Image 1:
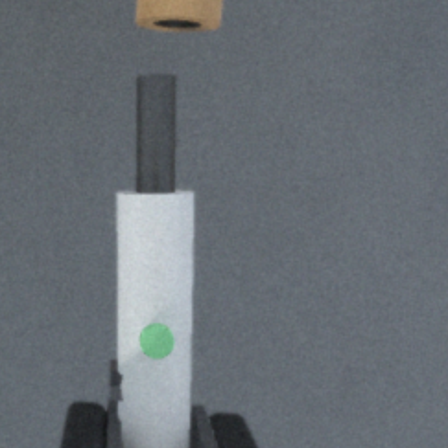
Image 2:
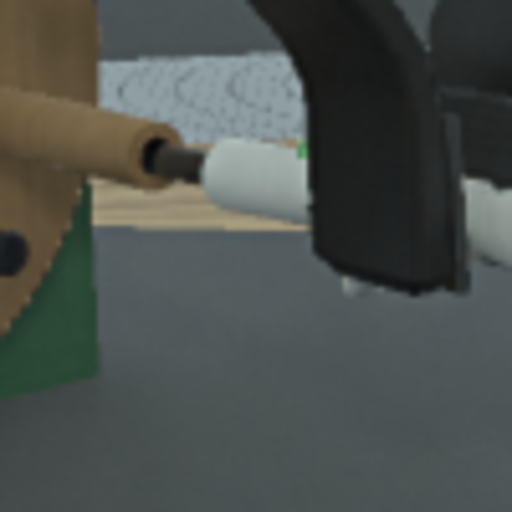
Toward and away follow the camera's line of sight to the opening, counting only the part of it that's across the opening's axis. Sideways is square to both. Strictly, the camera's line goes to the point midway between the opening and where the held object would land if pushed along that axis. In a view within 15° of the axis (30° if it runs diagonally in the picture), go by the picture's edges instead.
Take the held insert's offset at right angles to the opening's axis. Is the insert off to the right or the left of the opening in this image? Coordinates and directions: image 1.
The left

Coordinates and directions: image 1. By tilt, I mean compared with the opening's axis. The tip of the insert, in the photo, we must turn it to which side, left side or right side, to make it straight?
right
